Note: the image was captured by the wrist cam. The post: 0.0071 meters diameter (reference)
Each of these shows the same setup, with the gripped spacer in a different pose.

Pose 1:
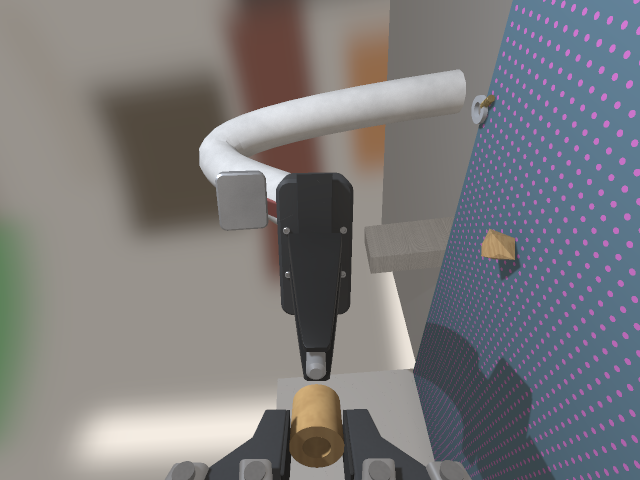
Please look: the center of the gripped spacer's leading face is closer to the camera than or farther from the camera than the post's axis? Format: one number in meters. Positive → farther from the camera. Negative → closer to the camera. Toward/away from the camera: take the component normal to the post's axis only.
0.000
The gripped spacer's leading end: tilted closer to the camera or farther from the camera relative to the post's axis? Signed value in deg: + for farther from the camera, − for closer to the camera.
0
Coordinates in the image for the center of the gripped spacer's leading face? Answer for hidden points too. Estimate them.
[316, 402]
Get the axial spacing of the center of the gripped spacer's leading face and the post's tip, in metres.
0.012

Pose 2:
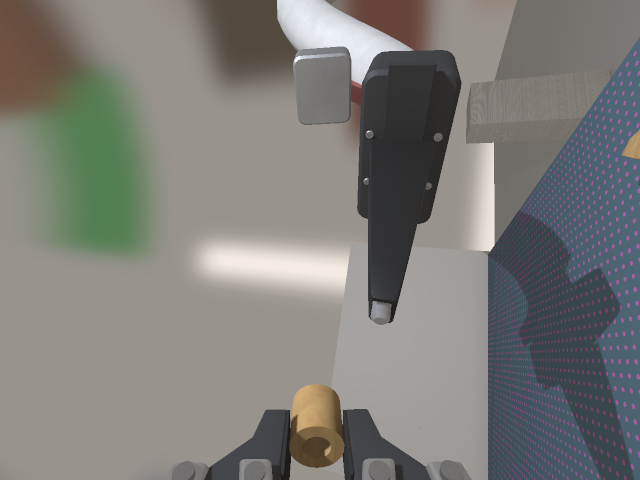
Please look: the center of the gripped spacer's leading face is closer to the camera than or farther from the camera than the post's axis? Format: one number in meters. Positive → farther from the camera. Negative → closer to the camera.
0.001
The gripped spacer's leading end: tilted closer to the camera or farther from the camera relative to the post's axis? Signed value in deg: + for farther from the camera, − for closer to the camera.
26
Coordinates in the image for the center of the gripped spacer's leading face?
[316, 402]
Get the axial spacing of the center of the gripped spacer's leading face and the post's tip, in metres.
0.033

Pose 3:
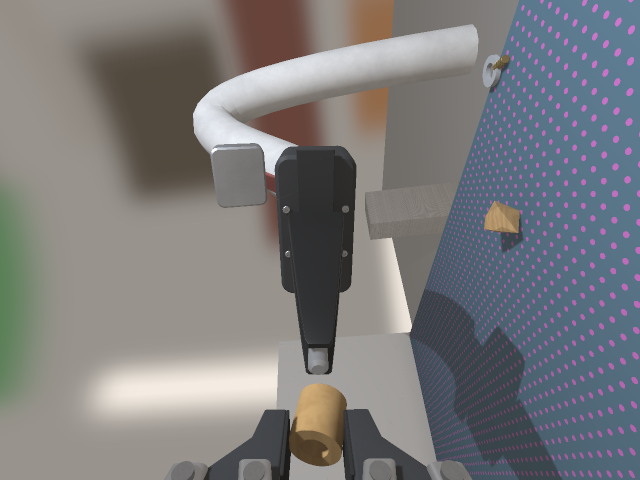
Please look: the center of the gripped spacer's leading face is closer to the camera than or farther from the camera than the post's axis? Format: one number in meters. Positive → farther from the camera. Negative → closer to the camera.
0.000
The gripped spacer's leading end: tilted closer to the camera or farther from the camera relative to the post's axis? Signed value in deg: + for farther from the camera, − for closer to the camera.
0
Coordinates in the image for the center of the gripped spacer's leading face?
[323, 400]
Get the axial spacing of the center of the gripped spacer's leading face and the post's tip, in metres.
0.012

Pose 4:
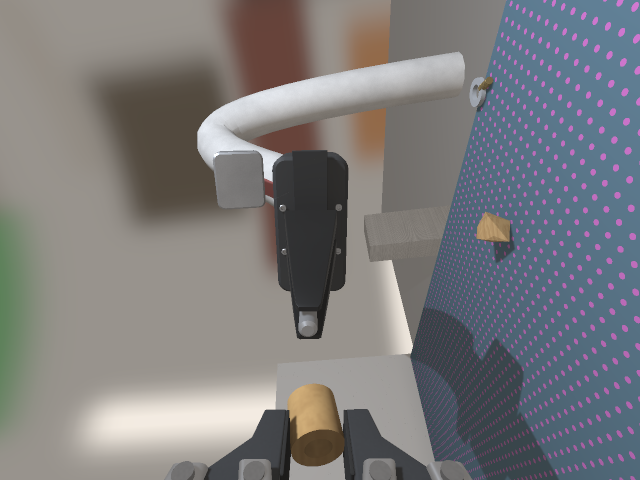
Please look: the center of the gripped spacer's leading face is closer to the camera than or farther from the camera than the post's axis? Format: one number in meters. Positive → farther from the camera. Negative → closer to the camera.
0.009
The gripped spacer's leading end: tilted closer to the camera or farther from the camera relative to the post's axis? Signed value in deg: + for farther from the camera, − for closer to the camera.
-3
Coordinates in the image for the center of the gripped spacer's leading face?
[310, 400]
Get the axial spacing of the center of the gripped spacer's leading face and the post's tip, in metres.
0.023

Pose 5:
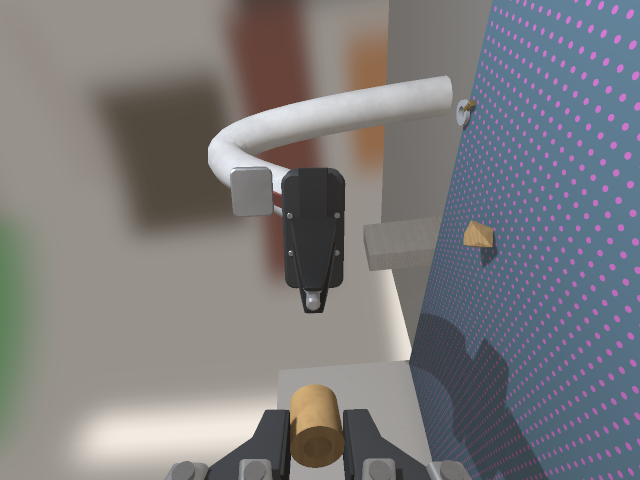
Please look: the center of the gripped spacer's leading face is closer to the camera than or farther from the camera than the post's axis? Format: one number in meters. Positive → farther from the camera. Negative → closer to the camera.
0.000
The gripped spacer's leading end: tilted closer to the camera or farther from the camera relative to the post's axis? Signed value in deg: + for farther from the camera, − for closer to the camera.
0
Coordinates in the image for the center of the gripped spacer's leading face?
[313, 402]
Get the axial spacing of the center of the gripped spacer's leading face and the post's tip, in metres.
0.060

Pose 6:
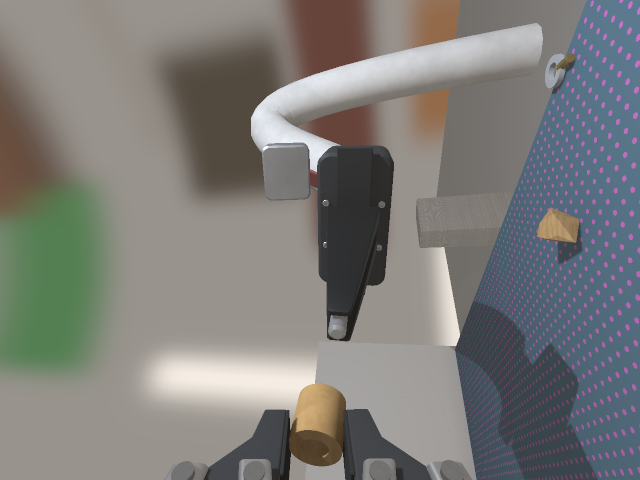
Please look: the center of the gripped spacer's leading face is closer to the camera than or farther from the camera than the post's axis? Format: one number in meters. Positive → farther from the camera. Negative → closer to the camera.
0.001
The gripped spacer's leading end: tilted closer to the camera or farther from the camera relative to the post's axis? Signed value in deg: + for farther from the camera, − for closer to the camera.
-1
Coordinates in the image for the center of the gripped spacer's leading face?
[322, 400]
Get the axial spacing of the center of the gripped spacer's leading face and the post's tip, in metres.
0.030

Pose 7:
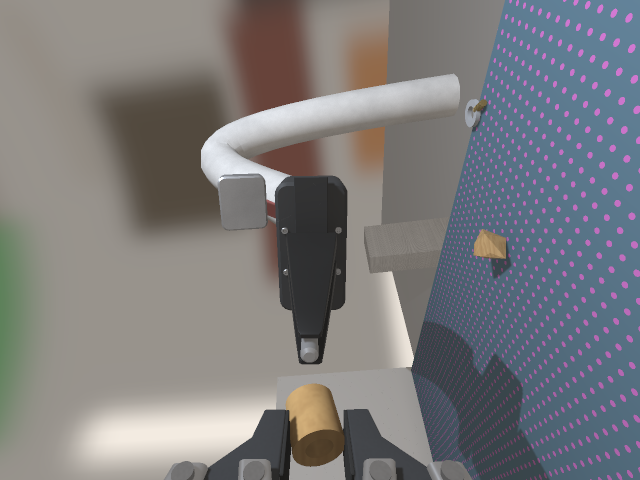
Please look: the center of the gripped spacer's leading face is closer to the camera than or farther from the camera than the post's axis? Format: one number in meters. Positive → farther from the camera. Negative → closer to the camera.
-0.005
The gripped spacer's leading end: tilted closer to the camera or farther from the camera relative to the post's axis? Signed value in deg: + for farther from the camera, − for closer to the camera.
-6
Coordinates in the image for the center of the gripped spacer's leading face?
[309, 400]
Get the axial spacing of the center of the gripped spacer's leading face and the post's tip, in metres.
0.026

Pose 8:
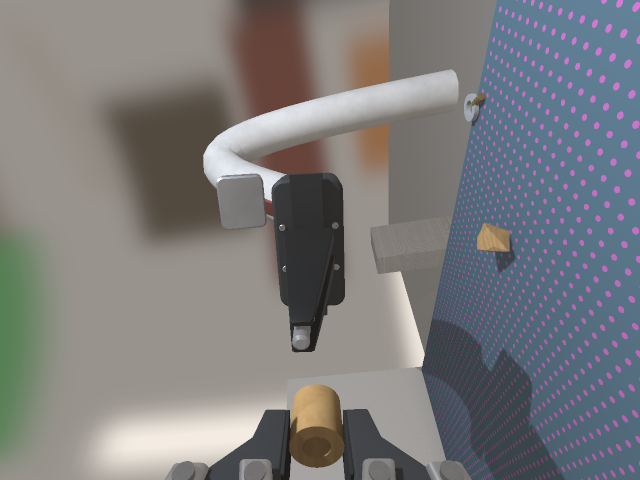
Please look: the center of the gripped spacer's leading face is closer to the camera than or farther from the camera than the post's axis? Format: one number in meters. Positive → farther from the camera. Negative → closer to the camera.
-0.001
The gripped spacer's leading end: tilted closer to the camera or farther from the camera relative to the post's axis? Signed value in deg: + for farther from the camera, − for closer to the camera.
-1
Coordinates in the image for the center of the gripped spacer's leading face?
[316, 402]
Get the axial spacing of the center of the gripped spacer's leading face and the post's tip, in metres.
0.030
